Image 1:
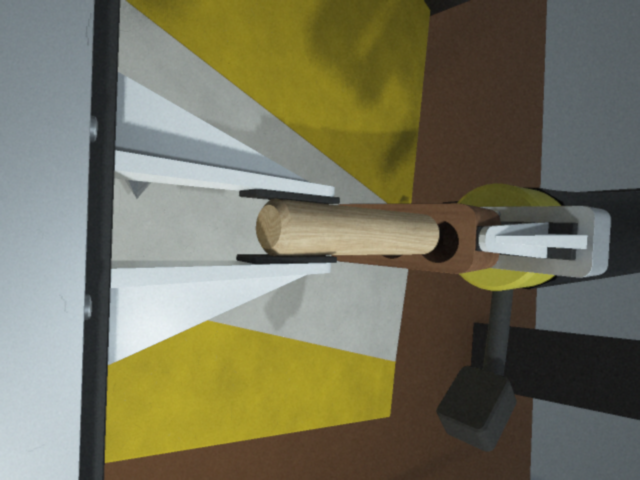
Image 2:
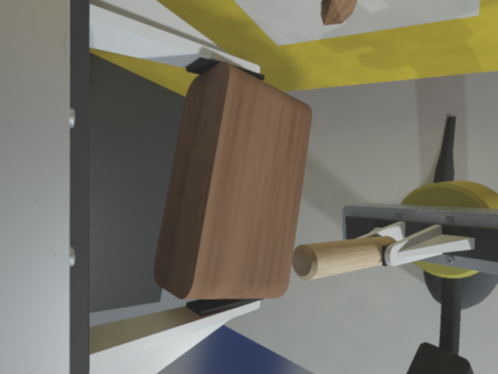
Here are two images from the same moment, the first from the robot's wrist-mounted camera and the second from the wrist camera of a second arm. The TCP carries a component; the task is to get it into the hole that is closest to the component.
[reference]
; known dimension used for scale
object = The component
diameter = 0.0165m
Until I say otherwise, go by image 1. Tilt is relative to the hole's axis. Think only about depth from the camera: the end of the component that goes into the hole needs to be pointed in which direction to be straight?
Away from the camera
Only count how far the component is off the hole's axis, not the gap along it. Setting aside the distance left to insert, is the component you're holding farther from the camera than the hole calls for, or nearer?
Nearer
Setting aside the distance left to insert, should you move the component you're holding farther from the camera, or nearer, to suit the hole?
Farther
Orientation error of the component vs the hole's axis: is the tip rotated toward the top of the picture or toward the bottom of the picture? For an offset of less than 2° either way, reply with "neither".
neither
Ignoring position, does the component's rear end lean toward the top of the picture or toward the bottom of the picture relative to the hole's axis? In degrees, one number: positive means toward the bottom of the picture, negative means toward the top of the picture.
-1.0
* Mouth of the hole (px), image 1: [437, 241]
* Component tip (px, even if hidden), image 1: [423, 234]
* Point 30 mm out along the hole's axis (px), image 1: [408, 241]
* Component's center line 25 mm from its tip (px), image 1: [386, 232]
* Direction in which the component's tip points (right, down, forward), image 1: [0.73, 0.02, 0.68]
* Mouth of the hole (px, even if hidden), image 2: [268, 251]
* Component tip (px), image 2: [301, 262]
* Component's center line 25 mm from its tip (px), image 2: [334, 257]
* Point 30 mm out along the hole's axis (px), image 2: [315, 256]
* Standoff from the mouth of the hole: 24.5 mm
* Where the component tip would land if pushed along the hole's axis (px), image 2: [261, 259]
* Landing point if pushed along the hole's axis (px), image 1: [446, 234]
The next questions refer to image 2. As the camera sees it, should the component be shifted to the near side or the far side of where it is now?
the near side
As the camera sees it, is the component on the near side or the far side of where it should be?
the far side
